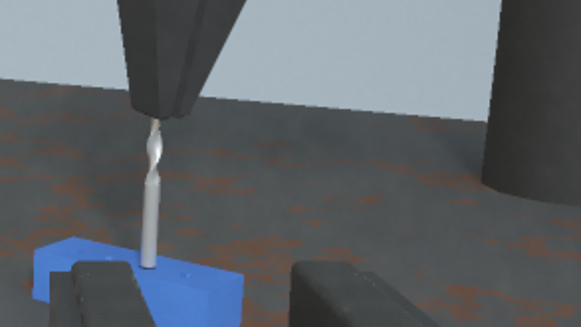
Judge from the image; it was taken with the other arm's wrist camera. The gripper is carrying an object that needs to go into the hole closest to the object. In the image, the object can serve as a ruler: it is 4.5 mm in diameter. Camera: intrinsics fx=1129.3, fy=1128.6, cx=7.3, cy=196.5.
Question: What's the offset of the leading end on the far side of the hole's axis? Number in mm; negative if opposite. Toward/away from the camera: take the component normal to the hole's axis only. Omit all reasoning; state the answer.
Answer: -0.1
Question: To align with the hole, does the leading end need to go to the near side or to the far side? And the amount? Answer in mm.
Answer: Far side, 0.1 mm
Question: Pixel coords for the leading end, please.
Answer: (147, 266)
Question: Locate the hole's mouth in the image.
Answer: (147, 266)
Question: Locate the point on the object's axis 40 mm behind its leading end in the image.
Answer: (155, 130)
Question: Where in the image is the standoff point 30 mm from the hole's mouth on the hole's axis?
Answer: (152, 166)
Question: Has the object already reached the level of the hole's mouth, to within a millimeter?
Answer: Yes
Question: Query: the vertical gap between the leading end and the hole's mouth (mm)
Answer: 0.1 mm
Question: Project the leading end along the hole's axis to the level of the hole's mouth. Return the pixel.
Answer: (147, 266)
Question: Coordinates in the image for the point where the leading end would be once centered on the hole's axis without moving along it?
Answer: (147, 266)
